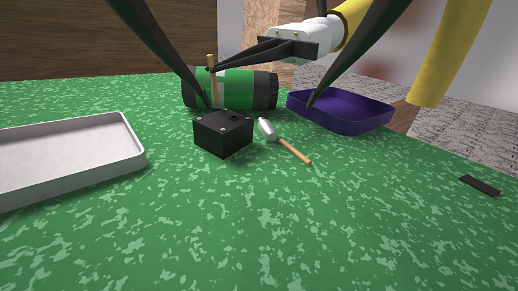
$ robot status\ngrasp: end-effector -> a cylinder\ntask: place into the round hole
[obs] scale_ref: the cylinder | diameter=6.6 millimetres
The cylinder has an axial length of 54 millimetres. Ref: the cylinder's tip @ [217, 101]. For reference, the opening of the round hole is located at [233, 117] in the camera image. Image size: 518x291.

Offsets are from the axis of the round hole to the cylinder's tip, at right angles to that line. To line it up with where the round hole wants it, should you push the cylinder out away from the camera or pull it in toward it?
Pull in
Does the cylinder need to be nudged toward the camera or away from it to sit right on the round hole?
Toward it
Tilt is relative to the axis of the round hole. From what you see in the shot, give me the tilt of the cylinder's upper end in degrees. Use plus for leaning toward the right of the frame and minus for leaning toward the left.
-6.9°
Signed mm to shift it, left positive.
-19.4 mm
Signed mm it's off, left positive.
19.4 mm
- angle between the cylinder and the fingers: 88.2 deg
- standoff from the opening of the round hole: 8.1 mm
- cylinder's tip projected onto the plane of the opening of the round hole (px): [217, 108]
